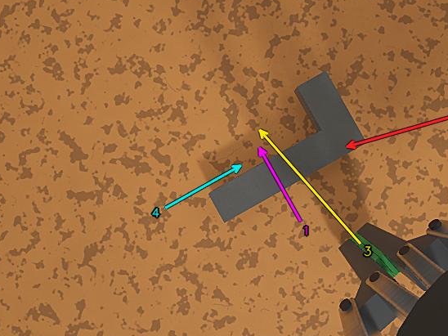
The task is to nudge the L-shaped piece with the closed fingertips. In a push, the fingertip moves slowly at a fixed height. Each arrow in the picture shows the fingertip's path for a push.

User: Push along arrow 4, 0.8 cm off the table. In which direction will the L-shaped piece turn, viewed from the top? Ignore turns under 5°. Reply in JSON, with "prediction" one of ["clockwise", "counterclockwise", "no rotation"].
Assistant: {"prediction": "no rotation"}
